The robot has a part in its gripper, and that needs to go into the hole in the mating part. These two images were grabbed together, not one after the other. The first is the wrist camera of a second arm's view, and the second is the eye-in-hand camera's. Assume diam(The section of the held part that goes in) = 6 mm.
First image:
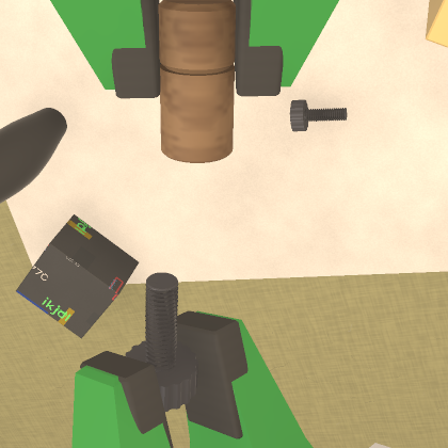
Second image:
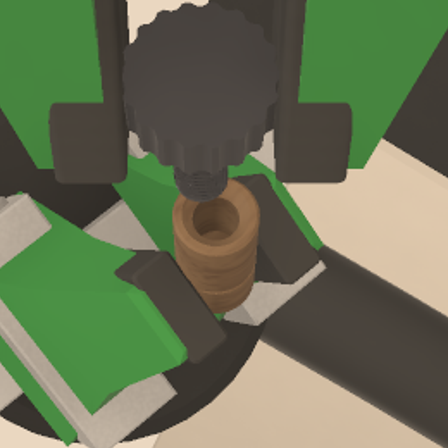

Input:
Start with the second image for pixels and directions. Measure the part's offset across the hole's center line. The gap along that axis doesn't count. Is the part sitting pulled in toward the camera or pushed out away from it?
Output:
Pulled in toward the camera, 7 mm.
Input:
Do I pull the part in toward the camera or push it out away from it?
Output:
Push it out away from the camera, 7 mm.
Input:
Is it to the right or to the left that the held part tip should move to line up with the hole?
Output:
right
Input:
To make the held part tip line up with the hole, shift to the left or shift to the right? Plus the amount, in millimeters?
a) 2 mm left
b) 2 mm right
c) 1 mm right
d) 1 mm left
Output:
b
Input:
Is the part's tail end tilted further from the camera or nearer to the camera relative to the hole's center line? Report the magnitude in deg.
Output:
nearer, 3°
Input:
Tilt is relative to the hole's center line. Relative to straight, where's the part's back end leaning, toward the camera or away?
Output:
It's leaning toward the camera.
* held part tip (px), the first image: [162, 280]
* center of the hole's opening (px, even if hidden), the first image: [197, 151]
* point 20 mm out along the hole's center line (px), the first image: [196, 260]
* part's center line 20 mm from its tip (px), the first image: [160, 368]
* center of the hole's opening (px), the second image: [216, 214]
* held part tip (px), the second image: [201, 177]
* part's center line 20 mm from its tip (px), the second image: [200, 95]
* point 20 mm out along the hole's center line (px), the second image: [216, 144]
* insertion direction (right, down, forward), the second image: [-0.01, 0.32, 0.95]
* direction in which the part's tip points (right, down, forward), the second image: [-0.02, 0.26, 0.96]
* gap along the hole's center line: 26 mm
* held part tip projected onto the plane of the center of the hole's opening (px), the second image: [202, 266]
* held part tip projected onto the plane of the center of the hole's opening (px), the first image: [159, 141]
